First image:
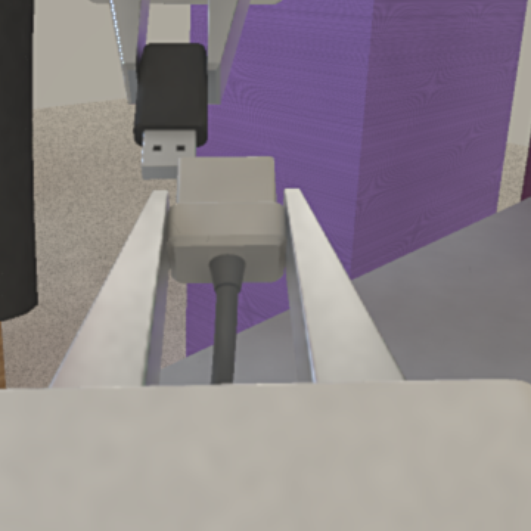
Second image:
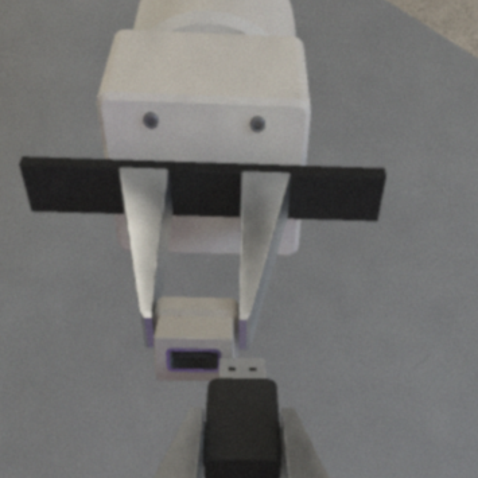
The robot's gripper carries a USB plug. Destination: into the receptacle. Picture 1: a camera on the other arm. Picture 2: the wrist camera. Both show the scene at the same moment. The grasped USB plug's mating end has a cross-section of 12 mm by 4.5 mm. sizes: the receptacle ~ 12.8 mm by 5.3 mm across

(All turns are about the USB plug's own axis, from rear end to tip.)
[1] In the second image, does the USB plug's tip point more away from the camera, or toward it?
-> Away
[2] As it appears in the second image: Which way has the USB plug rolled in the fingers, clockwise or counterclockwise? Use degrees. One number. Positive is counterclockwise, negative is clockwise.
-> 0
